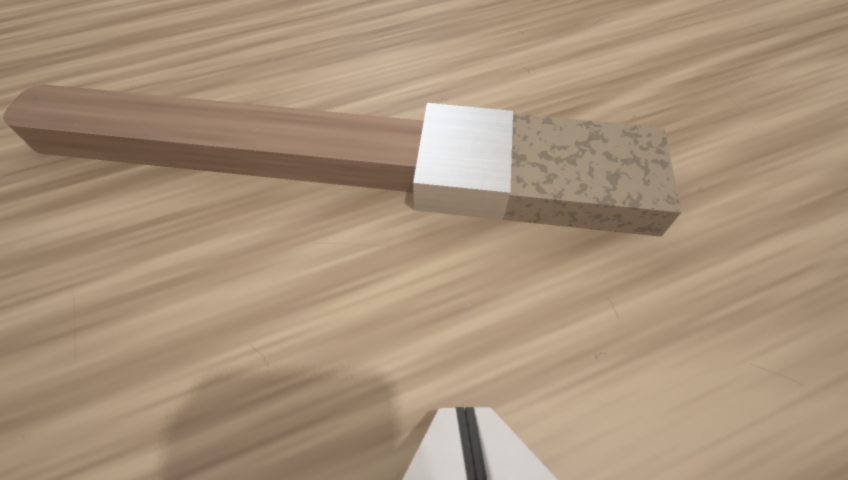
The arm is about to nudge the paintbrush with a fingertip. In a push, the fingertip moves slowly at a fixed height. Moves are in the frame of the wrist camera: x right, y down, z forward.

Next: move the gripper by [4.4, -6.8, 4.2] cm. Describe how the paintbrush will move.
It slides, and turns counterclockwise by about 15° (seen from above).

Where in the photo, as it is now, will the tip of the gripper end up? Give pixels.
[597, 140]

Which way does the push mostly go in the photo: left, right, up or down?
up
